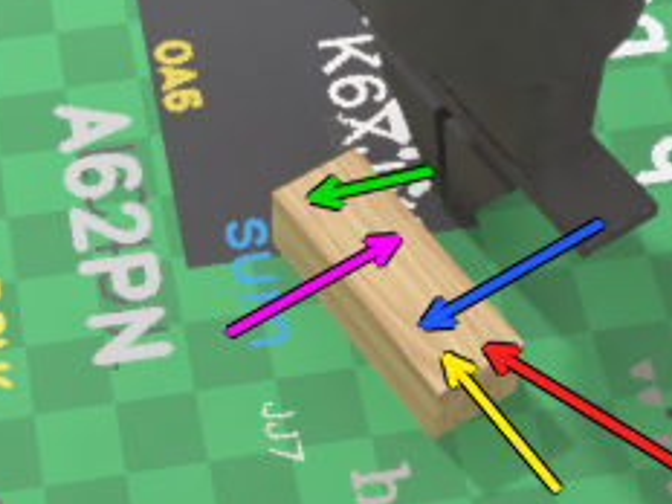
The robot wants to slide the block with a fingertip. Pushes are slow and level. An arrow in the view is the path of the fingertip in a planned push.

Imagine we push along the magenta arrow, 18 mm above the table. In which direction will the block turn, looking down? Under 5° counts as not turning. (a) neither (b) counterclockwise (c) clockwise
c
